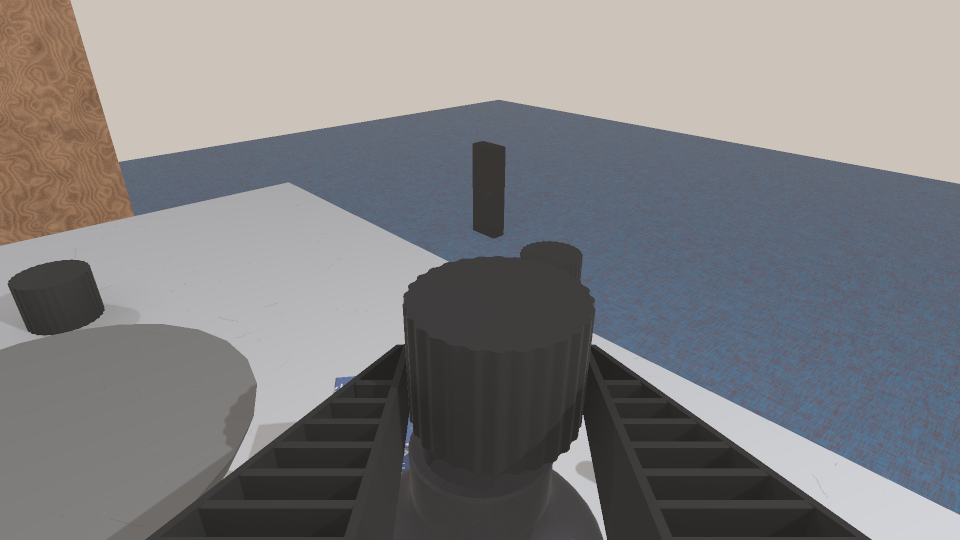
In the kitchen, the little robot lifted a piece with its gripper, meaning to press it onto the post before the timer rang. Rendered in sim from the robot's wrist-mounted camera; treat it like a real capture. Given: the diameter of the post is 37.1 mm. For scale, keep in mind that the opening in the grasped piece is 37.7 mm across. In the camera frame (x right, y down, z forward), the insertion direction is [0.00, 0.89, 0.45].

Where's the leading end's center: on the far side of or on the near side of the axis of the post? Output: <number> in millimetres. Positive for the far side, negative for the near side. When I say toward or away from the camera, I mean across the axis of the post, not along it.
-2.4

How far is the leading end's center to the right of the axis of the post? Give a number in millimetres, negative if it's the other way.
+3.5

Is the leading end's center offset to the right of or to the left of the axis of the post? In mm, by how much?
Right, 3.5 mm
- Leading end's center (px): (495,409)
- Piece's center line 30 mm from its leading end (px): (498,301)
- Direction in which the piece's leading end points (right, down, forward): [-0.01, 0.89, 0.45]
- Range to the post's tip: 14.8 cm

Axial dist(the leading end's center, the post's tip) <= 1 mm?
No
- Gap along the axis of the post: 12.8 mm
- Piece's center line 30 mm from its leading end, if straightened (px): (497,301)
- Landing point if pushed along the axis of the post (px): (494,448)
